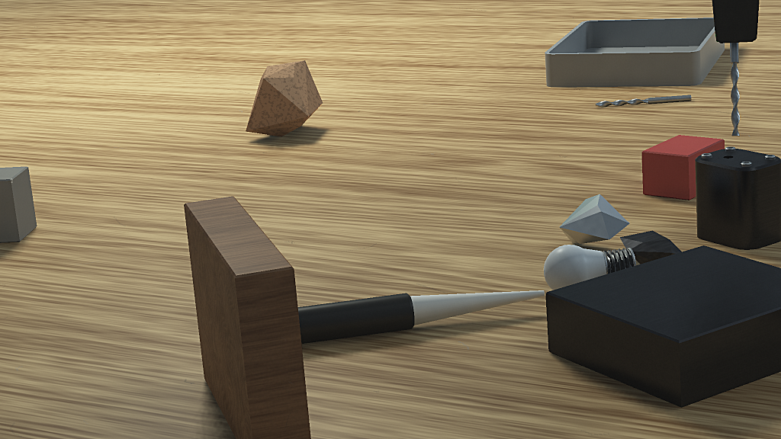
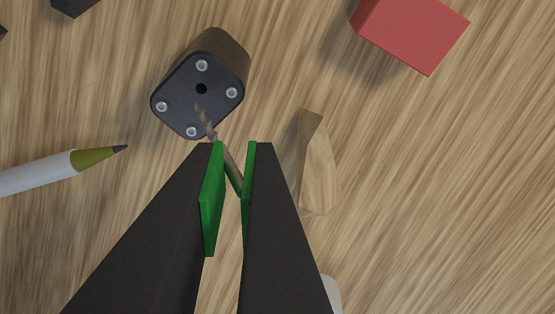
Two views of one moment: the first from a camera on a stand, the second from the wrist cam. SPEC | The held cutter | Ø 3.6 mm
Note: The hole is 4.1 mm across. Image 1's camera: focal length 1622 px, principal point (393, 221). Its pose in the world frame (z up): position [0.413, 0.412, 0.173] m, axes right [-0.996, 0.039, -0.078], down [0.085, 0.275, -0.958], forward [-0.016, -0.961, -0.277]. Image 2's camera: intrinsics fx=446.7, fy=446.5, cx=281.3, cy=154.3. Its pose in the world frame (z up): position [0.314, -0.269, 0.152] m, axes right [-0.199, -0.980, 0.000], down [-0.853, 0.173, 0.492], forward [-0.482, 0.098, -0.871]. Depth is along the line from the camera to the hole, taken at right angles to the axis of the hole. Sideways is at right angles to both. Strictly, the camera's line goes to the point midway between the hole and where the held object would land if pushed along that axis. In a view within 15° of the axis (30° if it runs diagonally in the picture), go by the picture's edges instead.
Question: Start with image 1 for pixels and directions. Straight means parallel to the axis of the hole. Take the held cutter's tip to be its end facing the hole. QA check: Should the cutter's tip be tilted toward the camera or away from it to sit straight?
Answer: The tip should be tilted 21° away from the camera.
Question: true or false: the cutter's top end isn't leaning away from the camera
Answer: false
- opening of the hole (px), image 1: (728, 157)
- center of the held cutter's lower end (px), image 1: (735, 135)
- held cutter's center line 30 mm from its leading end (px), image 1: (734, 63)
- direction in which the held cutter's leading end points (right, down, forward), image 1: [0.00, 1.00, -0.08]
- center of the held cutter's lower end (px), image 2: (197, 106)
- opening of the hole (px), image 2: (201, 88)
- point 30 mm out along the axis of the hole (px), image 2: (185, 125)
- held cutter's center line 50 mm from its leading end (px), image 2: (239, 184)
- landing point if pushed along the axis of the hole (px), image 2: (201, 97)
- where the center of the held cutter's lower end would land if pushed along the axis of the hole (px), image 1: (736, 156)
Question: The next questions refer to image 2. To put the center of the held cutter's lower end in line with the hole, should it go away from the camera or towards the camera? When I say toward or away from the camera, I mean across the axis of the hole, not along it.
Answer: towards
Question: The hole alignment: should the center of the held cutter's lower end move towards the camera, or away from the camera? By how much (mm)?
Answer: towards, 2.9 mm
